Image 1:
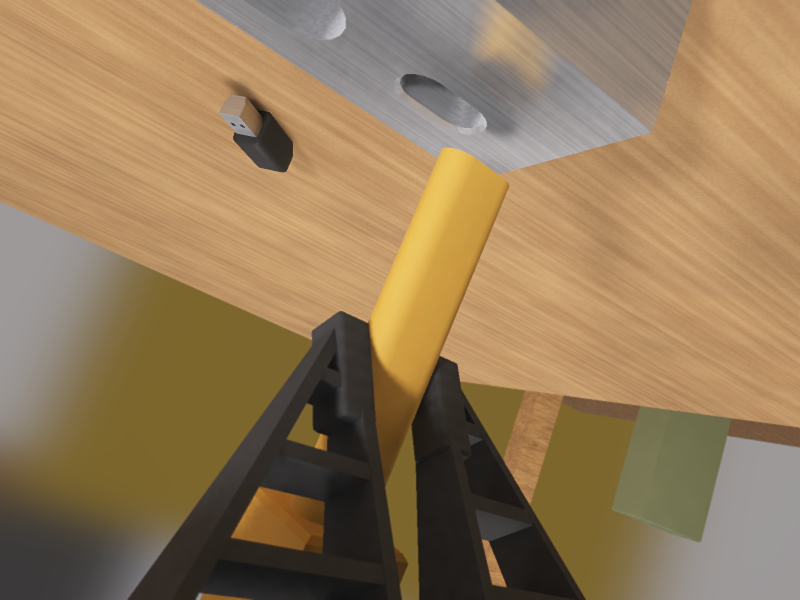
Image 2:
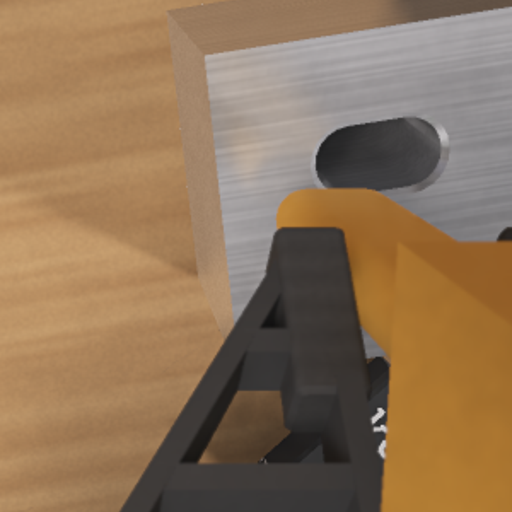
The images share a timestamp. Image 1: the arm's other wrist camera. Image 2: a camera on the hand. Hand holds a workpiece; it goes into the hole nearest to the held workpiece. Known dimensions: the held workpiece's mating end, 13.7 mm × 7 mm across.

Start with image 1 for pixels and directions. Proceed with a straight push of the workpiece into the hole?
No. Swing the workpiece's back end 2° to the right and 8° nearer to the camera, pivoting on its tip. Twist it 9° anticlockwise, as seen from its back end. Move the workpiece 8.8 mm to the left. Then slide it straight in.
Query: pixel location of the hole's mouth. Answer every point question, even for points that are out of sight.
(440, 105)
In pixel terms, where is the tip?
(475, 168)
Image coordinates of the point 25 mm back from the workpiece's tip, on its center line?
(415, 313)
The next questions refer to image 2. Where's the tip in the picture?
(334, 218)
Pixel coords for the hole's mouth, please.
(380, 158)
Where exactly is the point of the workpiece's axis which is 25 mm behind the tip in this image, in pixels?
(392, 266)
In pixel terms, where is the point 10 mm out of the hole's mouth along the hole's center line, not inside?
(406, 181)
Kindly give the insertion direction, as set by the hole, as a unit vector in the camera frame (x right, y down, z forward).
[-0.05, -0.35, 0.94]
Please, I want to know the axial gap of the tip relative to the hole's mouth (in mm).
8.0
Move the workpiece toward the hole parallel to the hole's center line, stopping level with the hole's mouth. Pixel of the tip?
(318, 198)
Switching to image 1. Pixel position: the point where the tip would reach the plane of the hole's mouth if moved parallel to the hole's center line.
(491, 125)
